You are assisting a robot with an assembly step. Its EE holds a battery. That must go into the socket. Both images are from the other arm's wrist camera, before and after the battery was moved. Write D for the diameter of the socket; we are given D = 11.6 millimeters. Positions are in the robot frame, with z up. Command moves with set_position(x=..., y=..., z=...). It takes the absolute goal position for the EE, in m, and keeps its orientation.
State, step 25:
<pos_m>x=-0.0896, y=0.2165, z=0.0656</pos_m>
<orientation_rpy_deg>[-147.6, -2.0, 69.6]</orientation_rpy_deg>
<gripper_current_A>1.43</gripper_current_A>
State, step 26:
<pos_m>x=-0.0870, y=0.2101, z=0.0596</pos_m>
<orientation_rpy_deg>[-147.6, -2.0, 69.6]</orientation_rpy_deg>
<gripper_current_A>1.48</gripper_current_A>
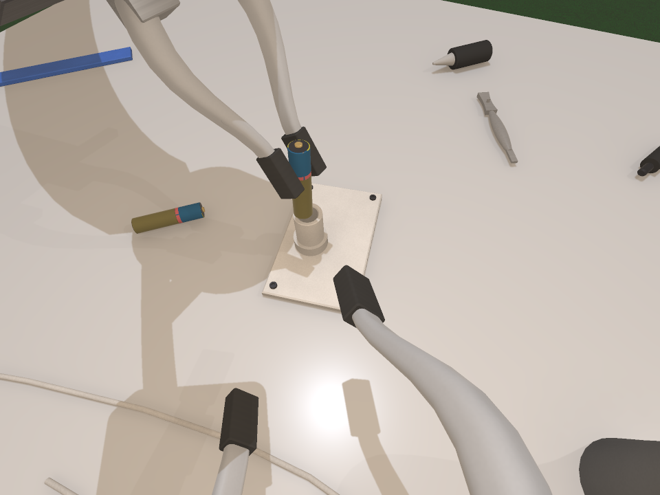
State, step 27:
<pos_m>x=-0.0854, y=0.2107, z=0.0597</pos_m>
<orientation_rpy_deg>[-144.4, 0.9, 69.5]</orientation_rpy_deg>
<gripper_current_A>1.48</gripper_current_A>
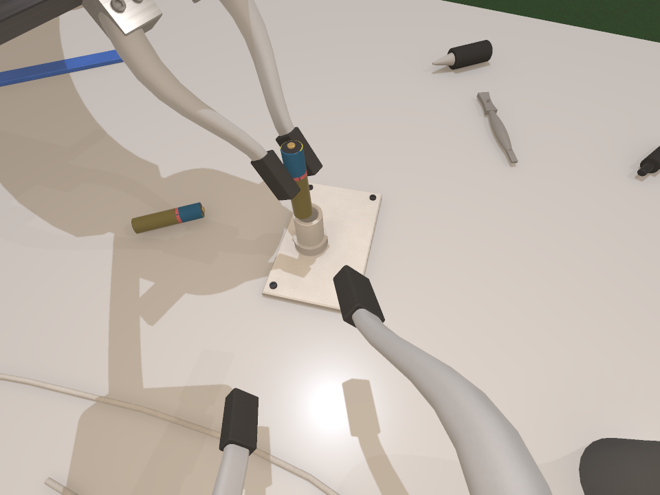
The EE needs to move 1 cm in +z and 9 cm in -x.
set_position(x=-0.1754, y=0.2107, z=0.0697)
